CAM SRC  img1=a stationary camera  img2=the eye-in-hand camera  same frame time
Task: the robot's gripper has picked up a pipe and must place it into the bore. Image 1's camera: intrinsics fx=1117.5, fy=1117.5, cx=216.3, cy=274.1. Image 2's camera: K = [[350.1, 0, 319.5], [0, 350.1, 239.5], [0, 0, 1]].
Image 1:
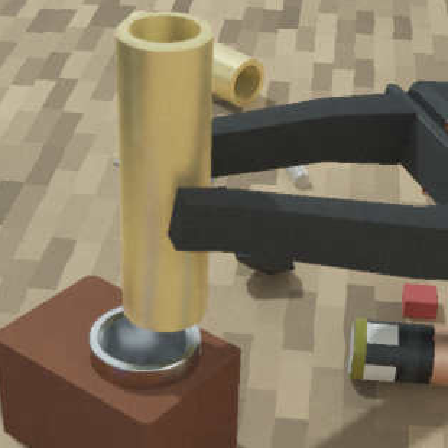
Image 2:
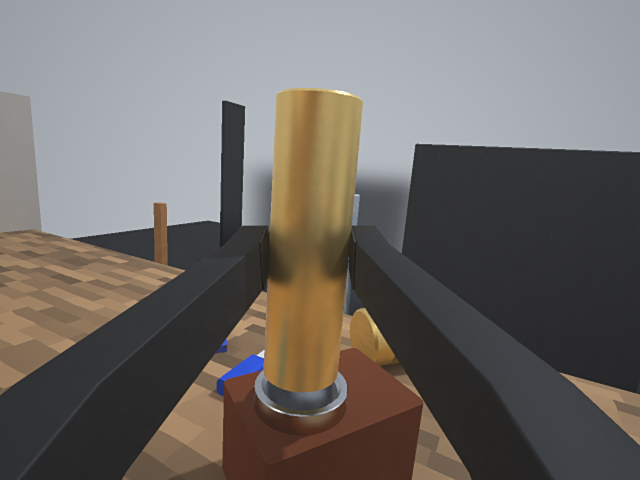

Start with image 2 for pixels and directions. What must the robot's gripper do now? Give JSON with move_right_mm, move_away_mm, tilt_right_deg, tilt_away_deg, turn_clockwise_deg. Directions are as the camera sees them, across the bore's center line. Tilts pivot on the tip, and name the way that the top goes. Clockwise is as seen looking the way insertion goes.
{"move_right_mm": 0.8, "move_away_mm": 7.7, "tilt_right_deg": 0, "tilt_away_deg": 0, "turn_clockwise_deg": 0}

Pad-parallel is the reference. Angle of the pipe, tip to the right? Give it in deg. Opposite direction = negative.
-4.3

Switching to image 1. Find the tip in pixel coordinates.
(165, 306)

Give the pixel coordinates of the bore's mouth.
(145, 335)

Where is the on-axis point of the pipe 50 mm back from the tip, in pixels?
(165, 189)

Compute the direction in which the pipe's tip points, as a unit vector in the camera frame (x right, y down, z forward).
[-0.02, 0.83, 0.56]

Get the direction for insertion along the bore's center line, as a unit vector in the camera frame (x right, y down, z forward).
[-0.02, 0.83, 0.56]

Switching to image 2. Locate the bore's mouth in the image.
(301, 383)

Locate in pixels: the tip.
(300, 369)

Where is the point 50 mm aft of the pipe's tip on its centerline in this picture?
(308, 254)

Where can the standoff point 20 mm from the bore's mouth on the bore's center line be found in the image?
(304, 342)

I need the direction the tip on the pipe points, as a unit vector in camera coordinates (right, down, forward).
[-0.07, 0.98, 0.20]

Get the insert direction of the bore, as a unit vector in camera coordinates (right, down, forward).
[-0.07, 0.98, 0.20]

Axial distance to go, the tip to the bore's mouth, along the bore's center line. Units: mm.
12 mm

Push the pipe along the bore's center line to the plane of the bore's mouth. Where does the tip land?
(299, 394)

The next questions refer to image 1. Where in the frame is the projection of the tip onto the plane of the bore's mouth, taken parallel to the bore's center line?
(165, 332)

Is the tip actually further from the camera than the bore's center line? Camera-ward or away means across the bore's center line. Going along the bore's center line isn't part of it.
Yes

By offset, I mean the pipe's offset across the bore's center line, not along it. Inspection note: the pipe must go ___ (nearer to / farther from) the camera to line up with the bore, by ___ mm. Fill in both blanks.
Nearer to, 2 mm
